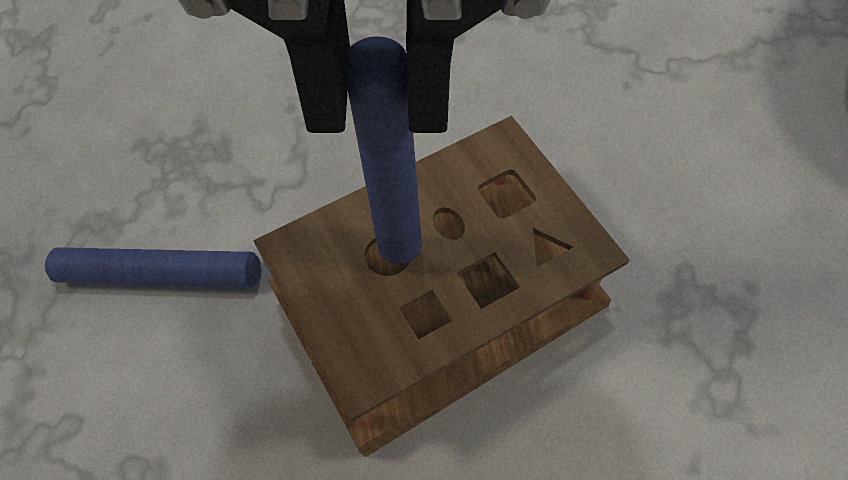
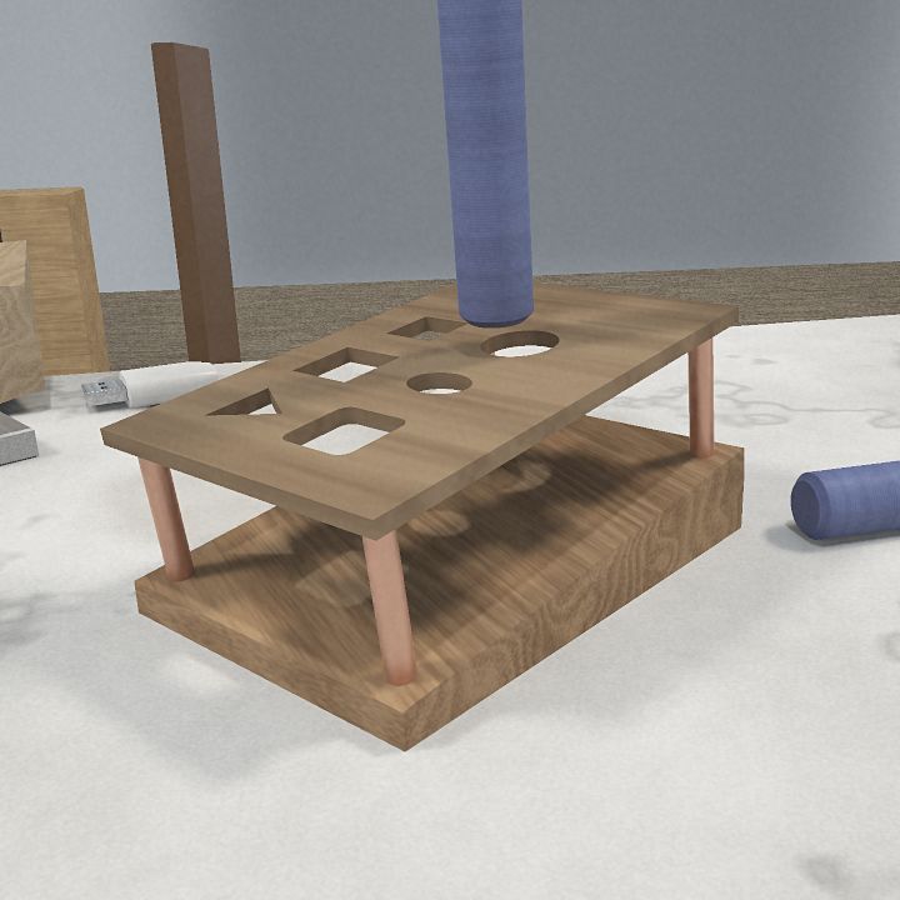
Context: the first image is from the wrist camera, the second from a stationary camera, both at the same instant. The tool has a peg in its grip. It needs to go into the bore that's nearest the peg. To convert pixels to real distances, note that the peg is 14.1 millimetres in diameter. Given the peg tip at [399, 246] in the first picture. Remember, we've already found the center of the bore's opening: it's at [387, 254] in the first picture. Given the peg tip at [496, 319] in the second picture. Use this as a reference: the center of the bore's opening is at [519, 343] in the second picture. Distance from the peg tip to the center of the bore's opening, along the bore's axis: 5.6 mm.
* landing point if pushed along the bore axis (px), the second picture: [499, 347]
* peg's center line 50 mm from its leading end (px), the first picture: [387, 151]
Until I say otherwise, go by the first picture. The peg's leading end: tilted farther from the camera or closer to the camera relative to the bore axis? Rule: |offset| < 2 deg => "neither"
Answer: neither
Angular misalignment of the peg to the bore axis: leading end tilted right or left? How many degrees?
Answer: right, 2 deg
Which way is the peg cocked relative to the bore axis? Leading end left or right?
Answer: right
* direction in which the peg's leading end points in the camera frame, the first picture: [0.04, 0.50, 0.87]
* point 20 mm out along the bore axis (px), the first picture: [384, 223]
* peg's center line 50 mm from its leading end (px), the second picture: [481, 35]
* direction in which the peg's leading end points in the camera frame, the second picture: [0.07, 0.91, 0.41]
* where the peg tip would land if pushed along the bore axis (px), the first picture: [400, 255]
